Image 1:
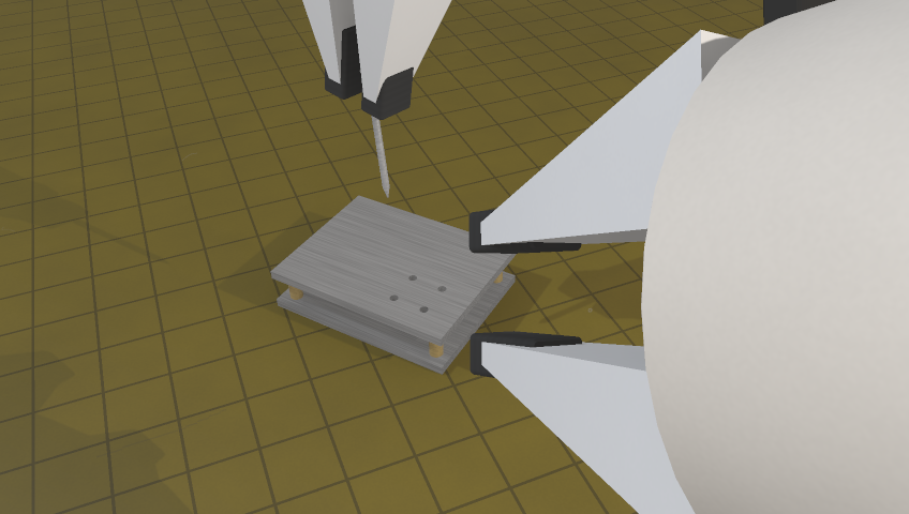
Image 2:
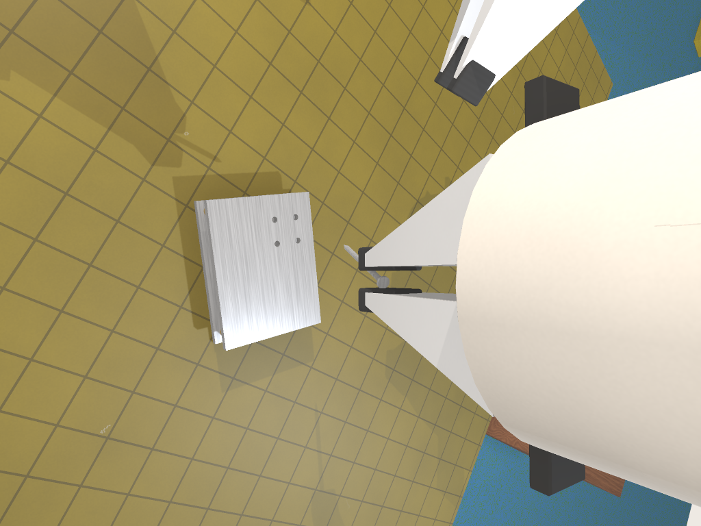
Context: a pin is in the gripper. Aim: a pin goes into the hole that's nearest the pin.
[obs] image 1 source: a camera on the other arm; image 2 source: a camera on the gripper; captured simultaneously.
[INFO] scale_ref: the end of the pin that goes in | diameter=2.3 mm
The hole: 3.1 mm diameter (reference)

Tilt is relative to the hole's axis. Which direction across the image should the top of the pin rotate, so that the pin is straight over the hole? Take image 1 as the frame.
Right

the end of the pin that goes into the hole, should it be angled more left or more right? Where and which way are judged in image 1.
left

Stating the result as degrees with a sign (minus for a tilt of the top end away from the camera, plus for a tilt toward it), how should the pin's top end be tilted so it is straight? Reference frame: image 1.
+21°

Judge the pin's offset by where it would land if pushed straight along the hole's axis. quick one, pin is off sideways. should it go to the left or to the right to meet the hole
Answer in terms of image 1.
to the left

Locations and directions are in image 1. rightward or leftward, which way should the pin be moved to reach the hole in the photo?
leftward
